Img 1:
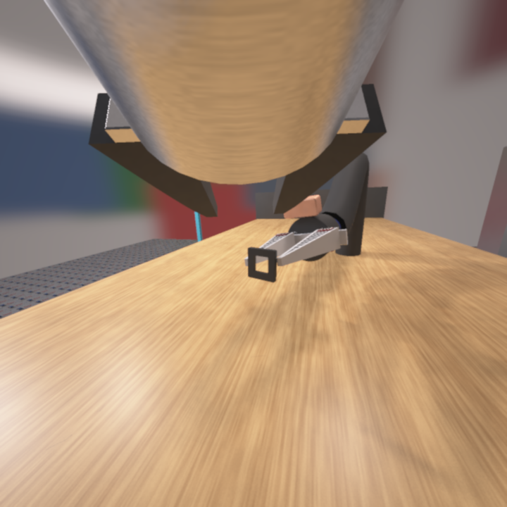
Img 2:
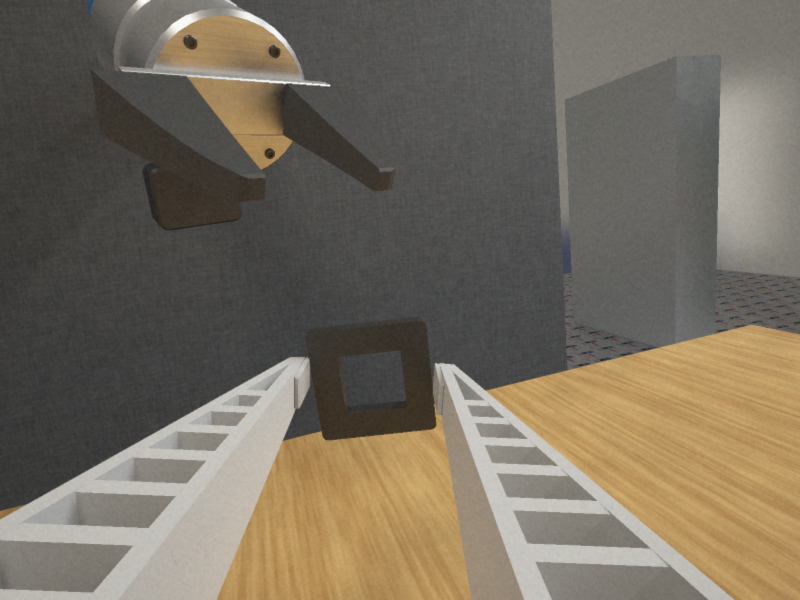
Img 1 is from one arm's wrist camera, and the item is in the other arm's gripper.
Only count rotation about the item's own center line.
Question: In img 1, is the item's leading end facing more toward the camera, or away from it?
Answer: Toward
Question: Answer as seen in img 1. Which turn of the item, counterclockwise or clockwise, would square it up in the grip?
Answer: Counterclockwise
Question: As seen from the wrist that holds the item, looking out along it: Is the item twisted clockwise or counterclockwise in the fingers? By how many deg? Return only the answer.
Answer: Counterclockwise, 9 deg
